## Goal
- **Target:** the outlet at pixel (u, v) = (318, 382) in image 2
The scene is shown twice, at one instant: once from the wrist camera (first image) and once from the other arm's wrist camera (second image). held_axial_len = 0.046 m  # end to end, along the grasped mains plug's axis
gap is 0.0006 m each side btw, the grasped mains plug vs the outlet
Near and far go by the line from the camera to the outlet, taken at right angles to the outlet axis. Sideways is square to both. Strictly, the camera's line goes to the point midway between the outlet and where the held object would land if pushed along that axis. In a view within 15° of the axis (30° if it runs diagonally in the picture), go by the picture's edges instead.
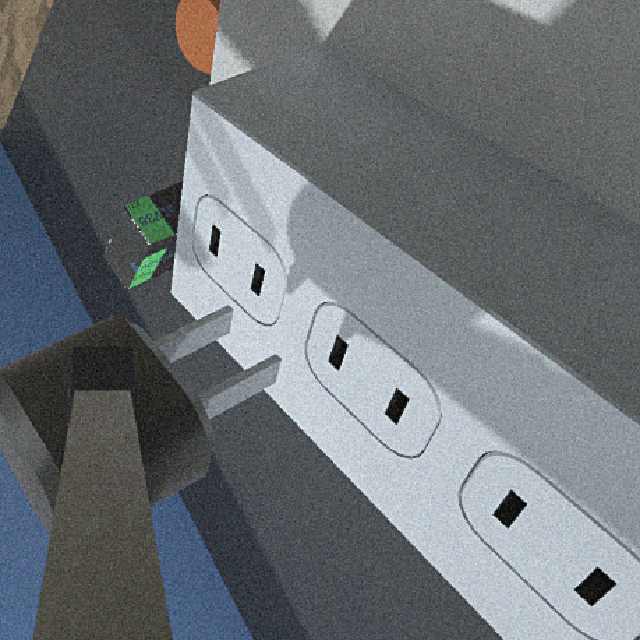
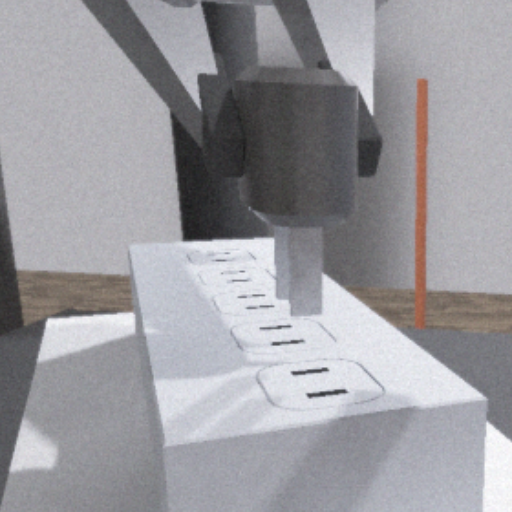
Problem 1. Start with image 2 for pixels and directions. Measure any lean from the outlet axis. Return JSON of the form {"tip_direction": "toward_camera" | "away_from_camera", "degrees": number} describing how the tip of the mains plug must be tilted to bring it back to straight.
{"tip_direction": "toward_camera", "degrees": 2}
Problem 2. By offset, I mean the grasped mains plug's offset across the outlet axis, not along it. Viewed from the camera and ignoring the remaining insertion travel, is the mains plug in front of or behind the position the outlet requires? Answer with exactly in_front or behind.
behind
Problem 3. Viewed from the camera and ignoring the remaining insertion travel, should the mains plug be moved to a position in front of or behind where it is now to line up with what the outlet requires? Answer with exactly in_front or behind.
in_front
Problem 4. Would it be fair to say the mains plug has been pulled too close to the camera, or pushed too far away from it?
pushed
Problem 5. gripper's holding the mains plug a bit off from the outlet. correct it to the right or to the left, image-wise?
to the right
